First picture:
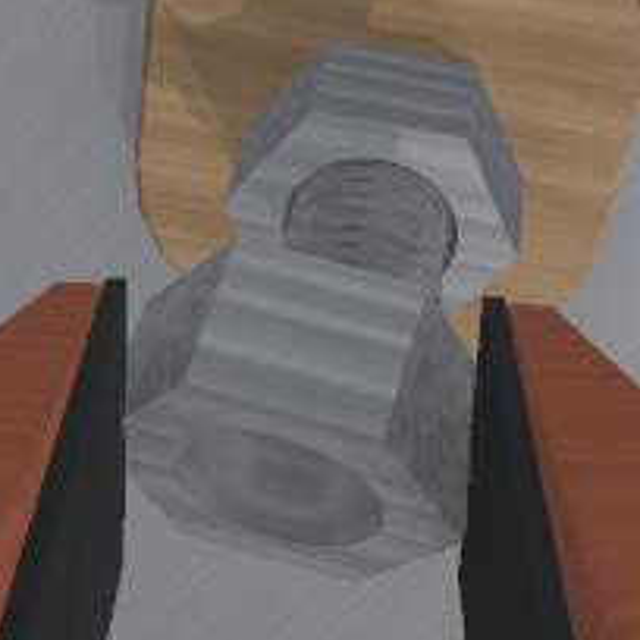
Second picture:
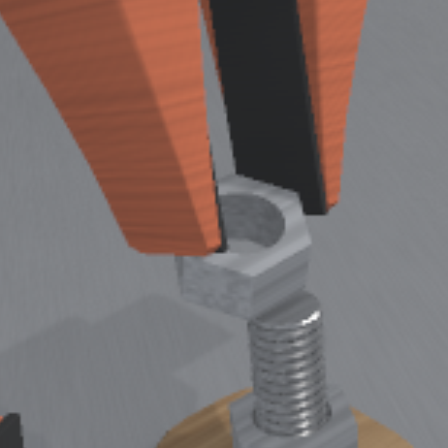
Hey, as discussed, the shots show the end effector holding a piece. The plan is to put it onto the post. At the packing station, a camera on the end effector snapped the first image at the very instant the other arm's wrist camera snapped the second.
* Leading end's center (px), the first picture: [322, 343]
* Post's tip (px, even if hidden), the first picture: [333, 416]
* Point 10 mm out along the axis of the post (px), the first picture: [307, 551]
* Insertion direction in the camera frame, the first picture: [0.15, -0.58, 0.80]
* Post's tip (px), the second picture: [284, 306]
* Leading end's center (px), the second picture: [238, 269]
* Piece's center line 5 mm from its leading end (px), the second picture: [240, 242]
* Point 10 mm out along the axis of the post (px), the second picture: [280, 236]
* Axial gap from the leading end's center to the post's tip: 3.0 mm
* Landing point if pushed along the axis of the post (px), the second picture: [239, 289]
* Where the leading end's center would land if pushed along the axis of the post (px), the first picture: [330, 306]

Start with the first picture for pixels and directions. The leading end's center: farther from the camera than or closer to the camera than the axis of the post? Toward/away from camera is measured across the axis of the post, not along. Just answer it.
Closer

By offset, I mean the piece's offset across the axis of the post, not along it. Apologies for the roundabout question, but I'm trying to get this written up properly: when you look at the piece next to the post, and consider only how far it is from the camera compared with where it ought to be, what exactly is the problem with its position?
It's too close to the camera

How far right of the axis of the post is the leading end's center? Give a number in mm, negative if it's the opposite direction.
-1.3

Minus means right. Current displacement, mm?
1.3 mm

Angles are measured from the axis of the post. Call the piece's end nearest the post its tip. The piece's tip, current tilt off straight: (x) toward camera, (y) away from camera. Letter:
x

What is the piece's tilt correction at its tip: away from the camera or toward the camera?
The tip needs 19° away from the camera.

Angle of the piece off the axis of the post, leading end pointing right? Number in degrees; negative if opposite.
5

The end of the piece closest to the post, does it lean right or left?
It leans right.

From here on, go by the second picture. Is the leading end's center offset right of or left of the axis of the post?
Left

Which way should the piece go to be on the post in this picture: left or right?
right
